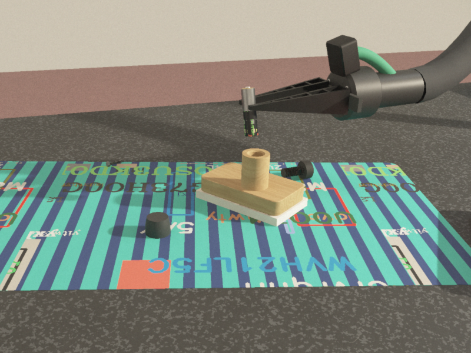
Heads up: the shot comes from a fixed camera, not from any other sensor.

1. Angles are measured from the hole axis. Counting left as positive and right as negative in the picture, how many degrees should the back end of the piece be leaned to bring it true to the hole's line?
-7°
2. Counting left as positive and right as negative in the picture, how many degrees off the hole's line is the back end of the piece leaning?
7°
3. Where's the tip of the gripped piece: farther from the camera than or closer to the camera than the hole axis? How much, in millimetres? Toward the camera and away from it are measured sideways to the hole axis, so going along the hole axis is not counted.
Can't tell exactly from this view: somewhere between 10.0 mm closer and 3.0 mm farther. I'd look again from closer, or from another side.
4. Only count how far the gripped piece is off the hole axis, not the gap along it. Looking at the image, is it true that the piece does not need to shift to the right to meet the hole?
No
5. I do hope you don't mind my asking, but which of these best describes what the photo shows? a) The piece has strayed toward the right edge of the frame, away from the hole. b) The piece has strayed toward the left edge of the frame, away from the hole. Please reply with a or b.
b
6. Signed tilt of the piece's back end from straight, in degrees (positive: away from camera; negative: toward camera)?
+11°
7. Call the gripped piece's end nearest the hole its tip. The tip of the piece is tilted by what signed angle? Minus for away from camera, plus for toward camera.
+11°
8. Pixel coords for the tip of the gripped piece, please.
(251, 135)
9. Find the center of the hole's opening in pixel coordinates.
(256, 153)
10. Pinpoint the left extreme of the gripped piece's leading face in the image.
(244, 136)
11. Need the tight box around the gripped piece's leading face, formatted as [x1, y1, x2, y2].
[244, 134, 258, 136]
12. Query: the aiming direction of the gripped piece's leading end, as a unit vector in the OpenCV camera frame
[0.09, 0.97, 0.22]
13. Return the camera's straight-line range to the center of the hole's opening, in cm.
59.6 cm
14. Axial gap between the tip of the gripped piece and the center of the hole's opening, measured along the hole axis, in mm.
21.1 mm
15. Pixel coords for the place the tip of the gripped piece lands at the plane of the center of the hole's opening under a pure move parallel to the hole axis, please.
(250, 154)
